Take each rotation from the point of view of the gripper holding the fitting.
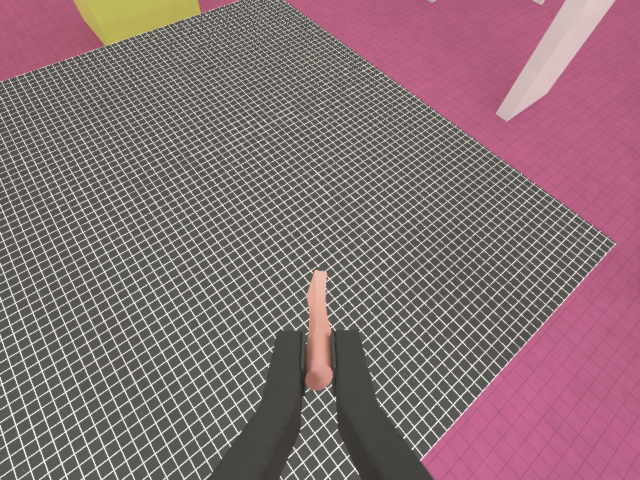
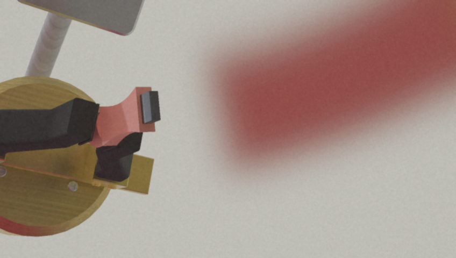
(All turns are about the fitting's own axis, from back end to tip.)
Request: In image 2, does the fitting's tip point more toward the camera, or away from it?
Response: toward
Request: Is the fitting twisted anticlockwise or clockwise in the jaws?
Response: clockwise
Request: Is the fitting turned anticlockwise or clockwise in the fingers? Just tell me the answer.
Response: clockwise
